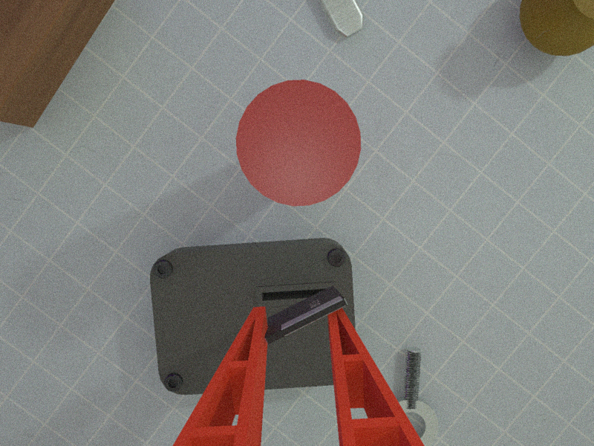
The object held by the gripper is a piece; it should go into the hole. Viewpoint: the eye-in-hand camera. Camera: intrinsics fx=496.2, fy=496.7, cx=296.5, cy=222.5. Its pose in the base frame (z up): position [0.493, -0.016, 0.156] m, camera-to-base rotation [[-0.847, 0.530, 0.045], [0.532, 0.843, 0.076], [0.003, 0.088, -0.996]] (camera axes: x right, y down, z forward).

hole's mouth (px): (296, 294)
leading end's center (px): (301, 304)
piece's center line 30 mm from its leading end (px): (305, 320)
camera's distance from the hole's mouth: 18.3 cm
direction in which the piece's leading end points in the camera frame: [-0.03, 0.02, 1.00]

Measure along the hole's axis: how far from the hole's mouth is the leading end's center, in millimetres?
Unclear from nearly end-on: about 7 to 26 mm. A look from the side would help.
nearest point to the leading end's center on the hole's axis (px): (296, 305)
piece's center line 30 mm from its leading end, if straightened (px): (303, 331)
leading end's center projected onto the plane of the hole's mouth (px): (301, 293)

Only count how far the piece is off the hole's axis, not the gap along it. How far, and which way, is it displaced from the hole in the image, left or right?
1.9 mm right

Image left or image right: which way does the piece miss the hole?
Image right

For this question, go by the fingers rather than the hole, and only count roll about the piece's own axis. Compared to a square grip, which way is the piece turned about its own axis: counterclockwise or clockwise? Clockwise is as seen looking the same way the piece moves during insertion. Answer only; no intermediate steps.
counterclockwise

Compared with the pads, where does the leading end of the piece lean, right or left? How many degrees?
left, 3°

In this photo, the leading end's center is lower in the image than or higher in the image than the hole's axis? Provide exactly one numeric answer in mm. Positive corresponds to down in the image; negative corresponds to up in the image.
-0.6

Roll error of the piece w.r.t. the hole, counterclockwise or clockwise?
counterclockwise

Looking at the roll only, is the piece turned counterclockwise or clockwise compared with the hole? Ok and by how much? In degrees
counterclockwise, 22°

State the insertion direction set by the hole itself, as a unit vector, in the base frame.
[0.00, 0.00, -1.00]

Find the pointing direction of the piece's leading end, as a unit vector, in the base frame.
[0.08, 0.08, -0.99]

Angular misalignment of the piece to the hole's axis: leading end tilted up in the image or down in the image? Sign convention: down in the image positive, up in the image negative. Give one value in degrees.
+6

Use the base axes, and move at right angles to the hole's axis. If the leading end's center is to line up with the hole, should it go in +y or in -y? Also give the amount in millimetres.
-y, 0.5 mm

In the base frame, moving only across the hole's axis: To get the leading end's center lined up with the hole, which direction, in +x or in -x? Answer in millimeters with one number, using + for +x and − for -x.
+1.9

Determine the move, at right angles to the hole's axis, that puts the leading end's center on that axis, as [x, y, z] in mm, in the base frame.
[1.9, -0.5, 0.0]
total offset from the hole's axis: 2.0 mm
